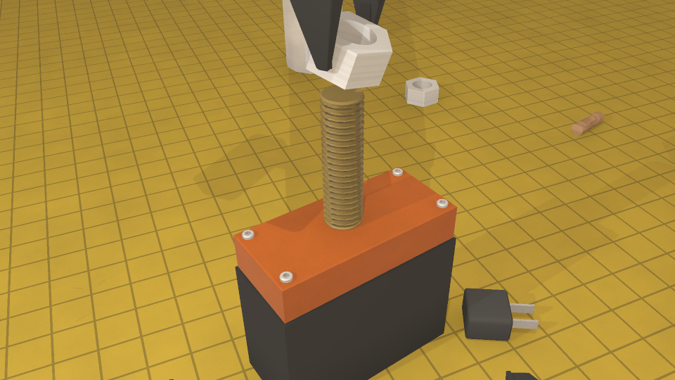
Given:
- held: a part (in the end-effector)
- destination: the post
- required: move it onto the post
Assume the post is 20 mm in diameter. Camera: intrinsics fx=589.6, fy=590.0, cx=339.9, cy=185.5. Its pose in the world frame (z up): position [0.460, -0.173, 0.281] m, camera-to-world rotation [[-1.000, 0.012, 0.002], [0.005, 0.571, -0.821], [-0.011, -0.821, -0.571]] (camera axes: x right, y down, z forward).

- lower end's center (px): [341, 66]
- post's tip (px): [342, 92]
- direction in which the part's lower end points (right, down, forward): [-0.29, 0.72, 0.63]
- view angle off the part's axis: 62°
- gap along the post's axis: 11.3 mm
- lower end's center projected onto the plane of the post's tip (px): [341, 90]

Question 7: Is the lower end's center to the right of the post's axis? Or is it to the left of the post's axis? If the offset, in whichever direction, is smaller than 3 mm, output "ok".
ok

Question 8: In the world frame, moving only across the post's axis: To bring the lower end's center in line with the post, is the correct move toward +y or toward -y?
+y

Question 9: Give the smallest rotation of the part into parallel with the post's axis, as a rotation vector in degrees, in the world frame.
[6, 17, 0]

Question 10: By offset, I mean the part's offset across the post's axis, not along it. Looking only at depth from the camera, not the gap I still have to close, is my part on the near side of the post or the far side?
It's on the far side.

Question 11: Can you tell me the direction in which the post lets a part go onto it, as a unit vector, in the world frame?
[0.00, 0.00, -1.00]

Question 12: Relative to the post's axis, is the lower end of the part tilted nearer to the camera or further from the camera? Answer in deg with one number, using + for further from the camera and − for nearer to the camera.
6

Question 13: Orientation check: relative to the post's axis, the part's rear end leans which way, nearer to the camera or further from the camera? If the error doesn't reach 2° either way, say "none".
nearer

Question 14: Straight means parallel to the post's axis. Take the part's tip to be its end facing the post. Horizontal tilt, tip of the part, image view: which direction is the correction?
Right

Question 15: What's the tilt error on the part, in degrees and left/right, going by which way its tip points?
17° left
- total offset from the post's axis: 2.2 mm
